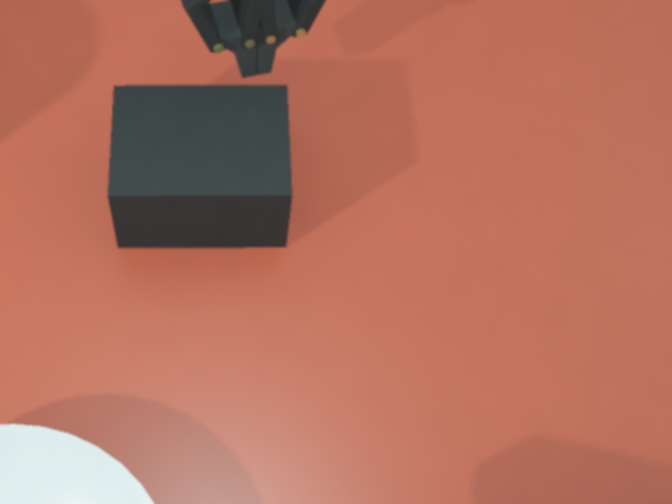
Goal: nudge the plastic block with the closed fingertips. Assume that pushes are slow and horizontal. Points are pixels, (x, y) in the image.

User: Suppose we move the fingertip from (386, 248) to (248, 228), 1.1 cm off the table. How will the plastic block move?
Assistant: It slides, and turns clockwise by about 30° (seen from above).
